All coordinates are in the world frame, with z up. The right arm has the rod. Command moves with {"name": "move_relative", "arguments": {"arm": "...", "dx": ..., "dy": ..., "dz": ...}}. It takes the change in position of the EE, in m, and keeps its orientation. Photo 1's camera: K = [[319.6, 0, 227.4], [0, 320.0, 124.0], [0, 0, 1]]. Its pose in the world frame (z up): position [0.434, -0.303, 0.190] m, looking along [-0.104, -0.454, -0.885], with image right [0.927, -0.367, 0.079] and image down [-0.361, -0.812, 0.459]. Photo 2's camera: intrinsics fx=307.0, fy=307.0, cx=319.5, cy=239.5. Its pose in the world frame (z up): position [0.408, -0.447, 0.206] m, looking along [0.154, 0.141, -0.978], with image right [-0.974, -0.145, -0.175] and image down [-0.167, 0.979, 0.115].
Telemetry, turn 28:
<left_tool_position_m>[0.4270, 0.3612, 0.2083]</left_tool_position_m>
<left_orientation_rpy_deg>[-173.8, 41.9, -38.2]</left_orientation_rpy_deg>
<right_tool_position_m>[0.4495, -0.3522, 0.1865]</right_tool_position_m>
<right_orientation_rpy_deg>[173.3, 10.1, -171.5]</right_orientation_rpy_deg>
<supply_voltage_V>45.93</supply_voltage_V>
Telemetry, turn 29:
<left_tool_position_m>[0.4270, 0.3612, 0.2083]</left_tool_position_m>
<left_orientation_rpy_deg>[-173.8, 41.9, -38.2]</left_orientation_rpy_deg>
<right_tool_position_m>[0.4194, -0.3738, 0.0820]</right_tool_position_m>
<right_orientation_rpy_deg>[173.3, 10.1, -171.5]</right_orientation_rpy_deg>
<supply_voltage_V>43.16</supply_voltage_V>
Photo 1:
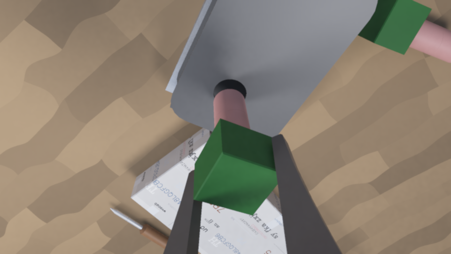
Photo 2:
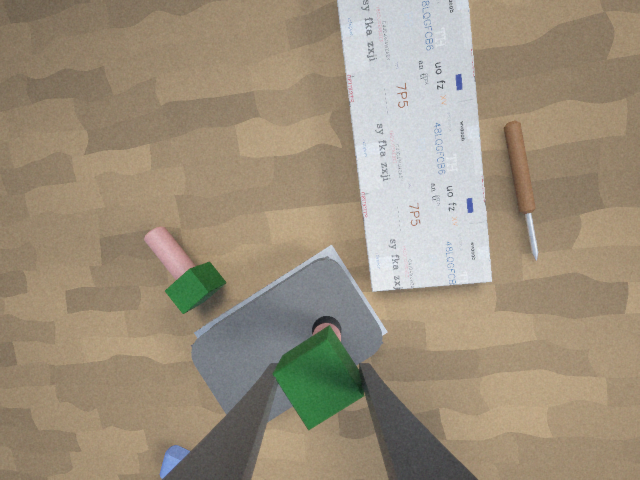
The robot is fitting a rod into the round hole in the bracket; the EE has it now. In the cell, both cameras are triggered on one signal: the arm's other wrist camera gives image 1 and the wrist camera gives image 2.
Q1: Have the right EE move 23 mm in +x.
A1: {"name": "move_relative", "arguments": {"arm": "right", "dx": 0.0230, "dy": 0.0000, "dz": 0.0000}}
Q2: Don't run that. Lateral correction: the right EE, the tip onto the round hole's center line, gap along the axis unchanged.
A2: {"name": "move_relative", "arguments": {"arm": "right", "dx": 0.0001, "dy": -0.0008, "dz": -0.0001}}
